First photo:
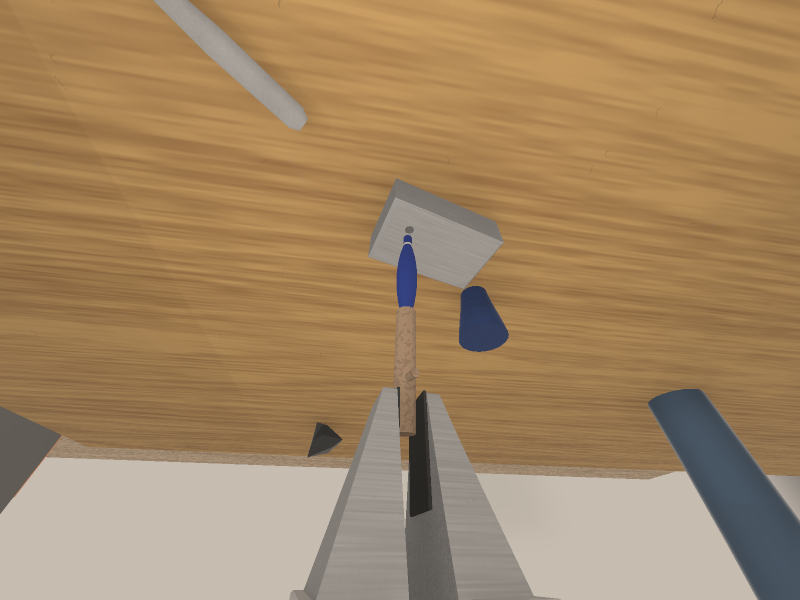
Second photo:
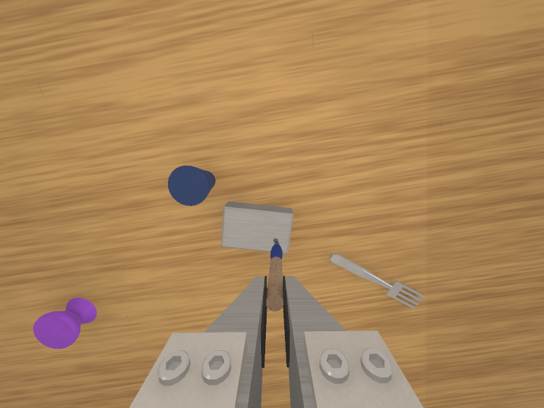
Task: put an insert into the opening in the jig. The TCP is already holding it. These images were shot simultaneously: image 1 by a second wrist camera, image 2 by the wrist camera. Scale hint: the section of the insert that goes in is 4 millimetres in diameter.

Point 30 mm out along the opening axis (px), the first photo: [410, 270]
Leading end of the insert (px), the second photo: [276, 243]
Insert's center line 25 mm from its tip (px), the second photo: [276, 253]
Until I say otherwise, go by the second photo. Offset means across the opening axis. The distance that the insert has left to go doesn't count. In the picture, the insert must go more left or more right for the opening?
More left
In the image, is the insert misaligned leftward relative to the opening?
No
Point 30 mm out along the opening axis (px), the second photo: [275, 257]
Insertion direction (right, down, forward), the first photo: [0.00, -0.72, 0.69]
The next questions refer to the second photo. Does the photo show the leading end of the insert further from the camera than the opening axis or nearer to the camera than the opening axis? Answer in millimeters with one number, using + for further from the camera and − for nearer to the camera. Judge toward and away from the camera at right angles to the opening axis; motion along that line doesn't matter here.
-0.1
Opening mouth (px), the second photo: [275, 240]
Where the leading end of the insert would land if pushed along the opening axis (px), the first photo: [407, 229]
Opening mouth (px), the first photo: [409, 230]
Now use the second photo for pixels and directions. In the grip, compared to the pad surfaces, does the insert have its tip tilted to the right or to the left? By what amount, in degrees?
1 degree right
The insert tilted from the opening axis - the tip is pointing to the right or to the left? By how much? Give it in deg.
1 degree right
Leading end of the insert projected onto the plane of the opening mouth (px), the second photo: [276, 240]
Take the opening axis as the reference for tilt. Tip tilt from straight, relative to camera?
8° away from the camera.
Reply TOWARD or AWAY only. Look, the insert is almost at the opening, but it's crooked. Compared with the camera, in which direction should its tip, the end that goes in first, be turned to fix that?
TOWARD
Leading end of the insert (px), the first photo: [407, 237]
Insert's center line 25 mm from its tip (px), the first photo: [406, 278]
